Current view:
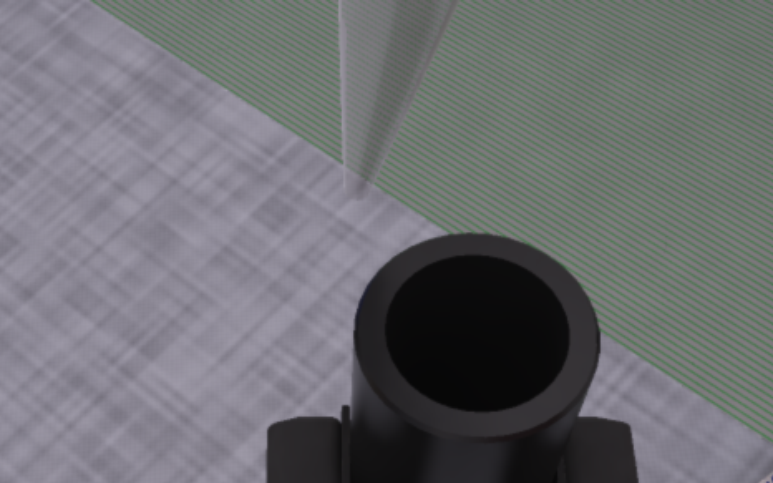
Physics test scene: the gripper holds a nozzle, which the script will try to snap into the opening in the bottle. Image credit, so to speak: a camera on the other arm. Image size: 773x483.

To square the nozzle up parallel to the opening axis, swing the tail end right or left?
Left
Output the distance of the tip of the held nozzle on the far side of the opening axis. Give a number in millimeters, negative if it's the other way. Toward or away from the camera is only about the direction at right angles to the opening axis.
13.0
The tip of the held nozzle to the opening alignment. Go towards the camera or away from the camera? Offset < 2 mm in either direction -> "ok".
Towards
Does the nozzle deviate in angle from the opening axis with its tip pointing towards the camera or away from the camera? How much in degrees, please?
Away, 7°
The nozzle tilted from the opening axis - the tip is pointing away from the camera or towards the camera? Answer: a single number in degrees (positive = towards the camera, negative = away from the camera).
-7
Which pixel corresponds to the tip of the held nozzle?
(356, 188)
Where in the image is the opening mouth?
(477, 331)
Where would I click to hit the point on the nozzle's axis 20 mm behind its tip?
(387, 43)
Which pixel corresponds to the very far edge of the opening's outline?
(483, 255)
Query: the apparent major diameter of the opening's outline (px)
185 px
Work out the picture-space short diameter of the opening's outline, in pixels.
156 px
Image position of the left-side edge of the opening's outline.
(385, 321)
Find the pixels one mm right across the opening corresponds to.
11.8
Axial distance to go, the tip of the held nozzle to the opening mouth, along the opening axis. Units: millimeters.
0.9 mm
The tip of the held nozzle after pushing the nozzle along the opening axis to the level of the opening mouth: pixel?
(356, 195)
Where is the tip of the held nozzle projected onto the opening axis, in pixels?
(478, 325)
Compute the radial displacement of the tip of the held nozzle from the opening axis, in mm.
17.6 mm
